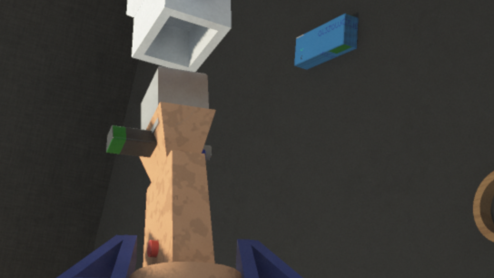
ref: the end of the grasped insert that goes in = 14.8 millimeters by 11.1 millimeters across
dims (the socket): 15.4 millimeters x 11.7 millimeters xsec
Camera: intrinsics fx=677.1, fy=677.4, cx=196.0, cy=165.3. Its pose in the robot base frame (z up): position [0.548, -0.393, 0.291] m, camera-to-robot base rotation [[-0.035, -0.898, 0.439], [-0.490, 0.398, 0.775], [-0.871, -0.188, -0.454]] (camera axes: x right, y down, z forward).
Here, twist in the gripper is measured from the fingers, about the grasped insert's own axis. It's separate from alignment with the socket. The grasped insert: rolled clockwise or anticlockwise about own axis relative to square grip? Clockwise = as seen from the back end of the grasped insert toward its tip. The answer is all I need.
Clockwise
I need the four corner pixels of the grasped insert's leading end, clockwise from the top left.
(158, 66), (205, 73), (186, 106), (142, 99)
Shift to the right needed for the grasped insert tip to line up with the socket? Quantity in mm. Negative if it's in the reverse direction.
1.2
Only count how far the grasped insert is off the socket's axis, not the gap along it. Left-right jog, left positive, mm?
-1.2 mm
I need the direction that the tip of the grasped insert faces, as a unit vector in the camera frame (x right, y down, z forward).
[-0.03, -0.90, 0.44]
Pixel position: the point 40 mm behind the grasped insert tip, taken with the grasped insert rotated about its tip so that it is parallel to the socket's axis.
(168, 257)
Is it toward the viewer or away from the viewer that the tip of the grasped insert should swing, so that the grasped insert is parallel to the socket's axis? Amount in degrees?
Away, 1 degree
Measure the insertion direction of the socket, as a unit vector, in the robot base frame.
[1.00, 0.00, -0.05]
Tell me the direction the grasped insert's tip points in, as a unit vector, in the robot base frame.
[1.00, 0.00, -0.01]
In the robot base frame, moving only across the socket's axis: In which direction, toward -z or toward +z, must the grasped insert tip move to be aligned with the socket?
-z
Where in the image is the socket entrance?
(179, 43)
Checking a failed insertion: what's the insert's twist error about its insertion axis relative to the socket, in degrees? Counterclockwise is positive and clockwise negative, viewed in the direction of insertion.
7°
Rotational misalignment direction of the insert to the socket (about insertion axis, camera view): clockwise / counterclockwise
counterclockwise
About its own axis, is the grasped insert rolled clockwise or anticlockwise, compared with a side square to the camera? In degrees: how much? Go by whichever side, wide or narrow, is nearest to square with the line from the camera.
Clockwise, 17 degrees
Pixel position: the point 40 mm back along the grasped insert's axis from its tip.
(175, 258)
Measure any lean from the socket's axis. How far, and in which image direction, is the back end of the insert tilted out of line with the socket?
2° to the right
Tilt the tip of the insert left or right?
Right
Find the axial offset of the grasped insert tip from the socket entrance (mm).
11.5 mm
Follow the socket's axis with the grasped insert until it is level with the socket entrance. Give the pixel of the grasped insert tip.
(174, 45)
